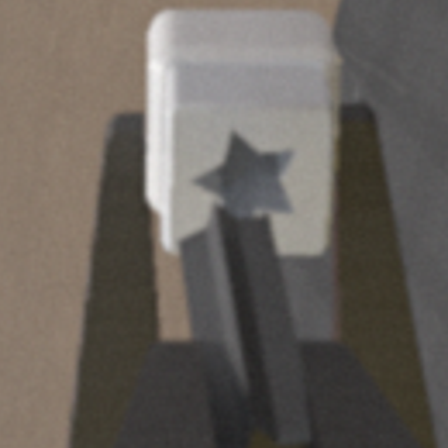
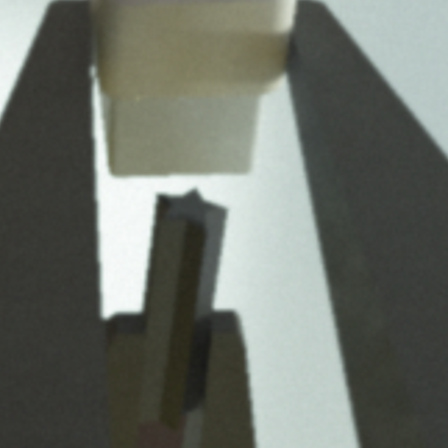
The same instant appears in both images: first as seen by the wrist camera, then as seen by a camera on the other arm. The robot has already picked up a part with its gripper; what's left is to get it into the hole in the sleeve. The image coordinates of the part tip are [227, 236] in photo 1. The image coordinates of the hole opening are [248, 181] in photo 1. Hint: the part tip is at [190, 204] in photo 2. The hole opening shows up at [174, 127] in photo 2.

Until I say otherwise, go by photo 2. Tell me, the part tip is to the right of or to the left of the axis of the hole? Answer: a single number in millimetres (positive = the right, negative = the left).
2.4
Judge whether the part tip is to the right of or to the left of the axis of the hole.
Right
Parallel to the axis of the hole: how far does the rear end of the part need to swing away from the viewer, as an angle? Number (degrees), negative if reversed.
12.5
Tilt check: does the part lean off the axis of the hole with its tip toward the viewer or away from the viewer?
Away
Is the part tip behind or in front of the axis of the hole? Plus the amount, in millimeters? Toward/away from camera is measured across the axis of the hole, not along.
In front, 0.4 mm
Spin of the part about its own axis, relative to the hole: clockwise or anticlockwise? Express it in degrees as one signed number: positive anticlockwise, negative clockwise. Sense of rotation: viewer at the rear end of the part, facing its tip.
0.3
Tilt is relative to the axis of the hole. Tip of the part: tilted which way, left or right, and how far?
2.1° to the right
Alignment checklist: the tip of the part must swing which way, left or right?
left
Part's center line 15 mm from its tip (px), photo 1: [246, 343]
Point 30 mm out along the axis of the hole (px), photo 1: [265, 323]
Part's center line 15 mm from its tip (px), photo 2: [175, 312]
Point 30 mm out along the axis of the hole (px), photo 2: [158, 309]
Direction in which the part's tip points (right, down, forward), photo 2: [0.07, -0.89, -0.45]
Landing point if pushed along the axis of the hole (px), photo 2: [197, 132]
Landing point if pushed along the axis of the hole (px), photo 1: [223, 189]
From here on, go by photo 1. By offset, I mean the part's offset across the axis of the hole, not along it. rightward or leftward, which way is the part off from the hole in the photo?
leftward
